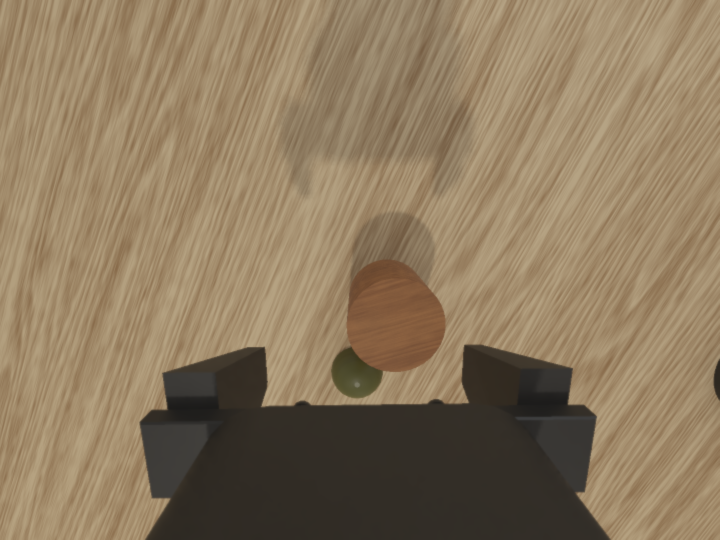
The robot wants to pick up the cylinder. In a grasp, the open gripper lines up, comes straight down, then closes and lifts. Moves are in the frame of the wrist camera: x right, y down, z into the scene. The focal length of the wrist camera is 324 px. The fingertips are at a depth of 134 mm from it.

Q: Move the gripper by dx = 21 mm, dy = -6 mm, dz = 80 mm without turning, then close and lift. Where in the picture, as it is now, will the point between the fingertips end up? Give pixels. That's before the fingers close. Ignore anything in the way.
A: (394, 319)

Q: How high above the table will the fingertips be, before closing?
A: 55 mm

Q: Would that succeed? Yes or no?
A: Yes

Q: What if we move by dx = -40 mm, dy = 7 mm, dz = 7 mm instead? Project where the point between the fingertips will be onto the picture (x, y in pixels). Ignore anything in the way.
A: (273, 376)

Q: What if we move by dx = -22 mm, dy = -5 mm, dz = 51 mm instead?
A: (325, 329)

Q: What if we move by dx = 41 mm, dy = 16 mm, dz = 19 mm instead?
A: (450, 387)

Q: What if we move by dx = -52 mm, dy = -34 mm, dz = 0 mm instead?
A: (238, 283)

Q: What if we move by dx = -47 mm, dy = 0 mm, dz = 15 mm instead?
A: (261, 355)

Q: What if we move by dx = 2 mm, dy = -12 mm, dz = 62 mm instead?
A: (366, 314)

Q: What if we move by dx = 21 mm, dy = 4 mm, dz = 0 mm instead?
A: (415, 374)

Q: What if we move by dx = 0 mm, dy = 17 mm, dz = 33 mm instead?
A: (363, 379)
